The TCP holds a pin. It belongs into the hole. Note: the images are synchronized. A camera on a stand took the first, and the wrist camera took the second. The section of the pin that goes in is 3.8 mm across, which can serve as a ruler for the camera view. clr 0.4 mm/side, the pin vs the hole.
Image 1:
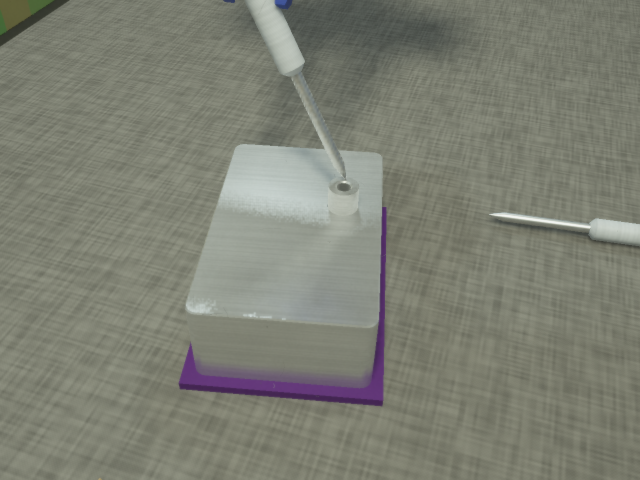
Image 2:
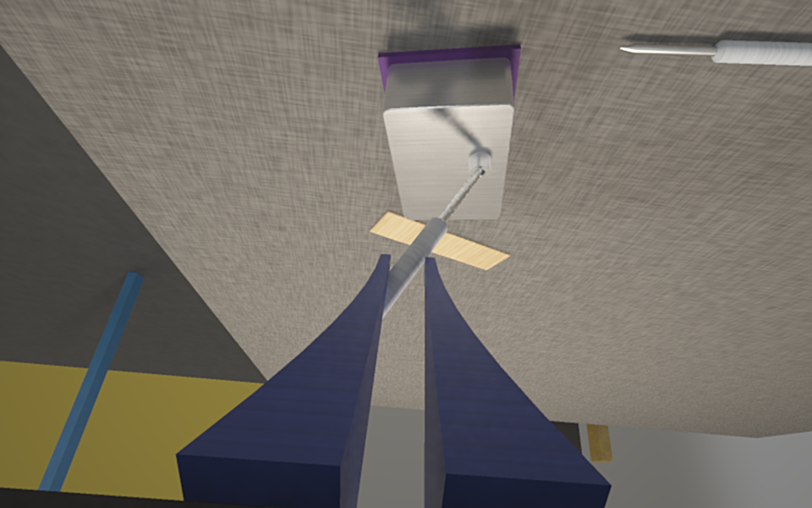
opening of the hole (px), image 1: (343, 186)
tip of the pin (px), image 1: (345, 179)
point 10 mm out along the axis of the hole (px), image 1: (345, 161)
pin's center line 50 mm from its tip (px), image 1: (279, 39)
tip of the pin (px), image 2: (481, 168)
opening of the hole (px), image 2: (480, 173)
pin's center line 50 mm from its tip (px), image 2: (427, 239)
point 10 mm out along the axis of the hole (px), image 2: (480, 190)
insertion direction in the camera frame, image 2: [0.06, -0.87, 0.48]
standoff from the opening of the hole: 0 mm
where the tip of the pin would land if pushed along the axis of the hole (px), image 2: (481, 168)
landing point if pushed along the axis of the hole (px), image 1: (345, 179)
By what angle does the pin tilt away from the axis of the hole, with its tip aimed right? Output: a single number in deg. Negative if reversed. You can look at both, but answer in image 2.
26
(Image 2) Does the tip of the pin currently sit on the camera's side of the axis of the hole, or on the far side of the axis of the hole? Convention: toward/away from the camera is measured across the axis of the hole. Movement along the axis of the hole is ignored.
camera's side
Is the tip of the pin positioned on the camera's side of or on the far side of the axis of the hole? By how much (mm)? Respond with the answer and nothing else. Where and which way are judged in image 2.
camera's side, 3 mm
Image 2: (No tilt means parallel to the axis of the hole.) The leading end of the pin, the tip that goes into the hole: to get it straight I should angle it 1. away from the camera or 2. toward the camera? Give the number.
2
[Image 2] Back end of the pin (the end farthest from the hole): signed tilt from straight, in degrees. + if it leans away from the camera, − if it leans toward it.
-13°
